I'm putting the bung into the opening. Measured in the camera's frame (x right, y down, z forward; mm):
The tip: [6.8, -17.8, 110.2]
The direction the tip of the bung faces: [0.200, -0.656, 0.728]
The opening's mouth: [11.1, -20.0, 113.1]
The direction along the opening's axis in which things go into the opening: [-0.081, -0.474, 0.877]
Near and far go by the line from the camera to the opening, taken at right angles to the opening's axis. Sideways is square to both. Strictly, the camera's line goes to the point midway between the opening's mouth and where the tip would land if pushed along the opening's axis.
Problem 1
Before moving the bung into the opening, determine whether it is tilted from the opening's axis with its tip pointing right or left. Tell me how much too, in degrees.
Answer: 20.5° right
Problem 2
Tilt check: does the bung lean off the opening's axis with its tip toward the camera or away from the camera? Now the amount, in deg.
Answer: 5.4° toward
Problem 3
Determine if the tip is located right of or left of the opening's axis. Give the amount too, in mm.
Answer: 4.4 mm left
